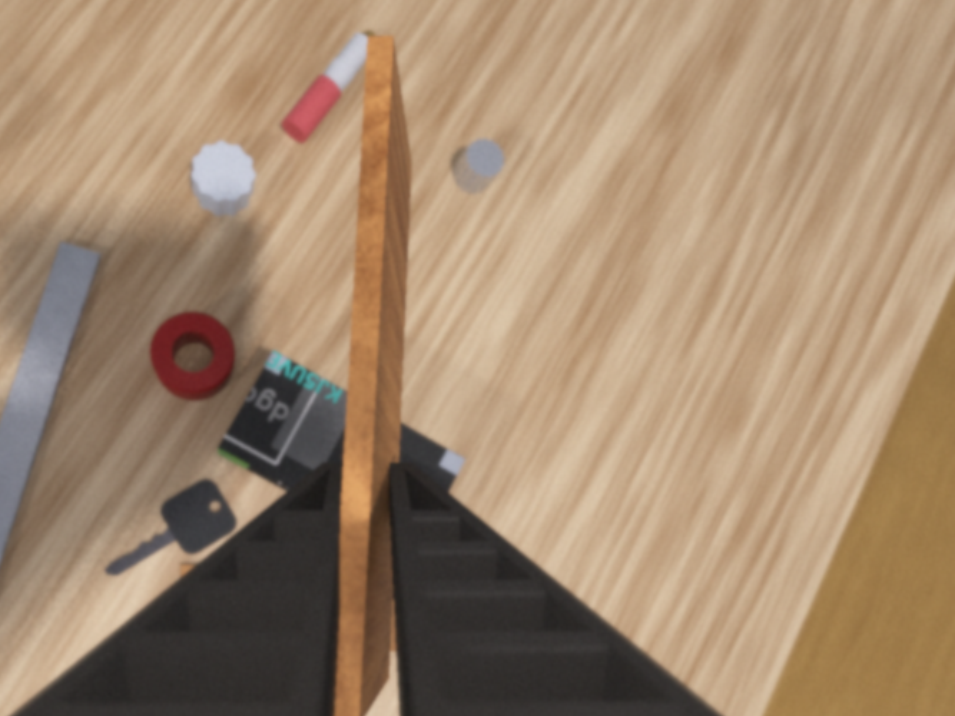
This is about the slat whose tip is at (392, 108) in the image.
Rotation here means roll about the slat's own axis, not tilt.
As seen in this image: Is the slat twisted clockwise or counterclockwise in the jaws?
counterclockwise
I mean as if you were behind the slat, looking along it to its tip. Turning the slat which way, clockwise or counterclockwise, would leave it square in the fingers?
clockwise
